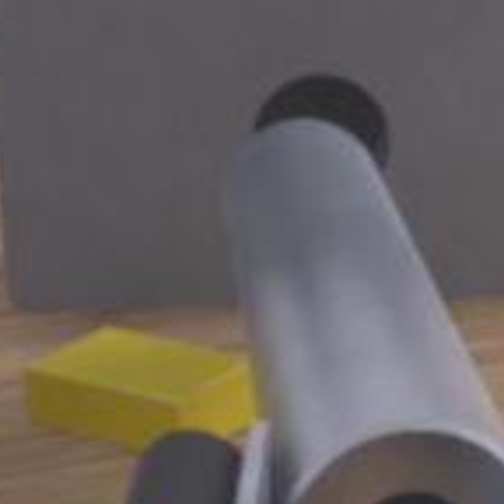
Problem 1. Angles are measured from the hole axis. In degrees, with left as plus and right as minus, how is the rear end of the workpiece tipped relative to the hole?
-5°

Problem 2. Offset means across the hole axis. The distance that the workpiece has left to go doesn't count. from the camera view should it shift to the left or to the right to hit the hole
to the right

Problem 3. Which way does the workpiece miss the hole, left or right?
left
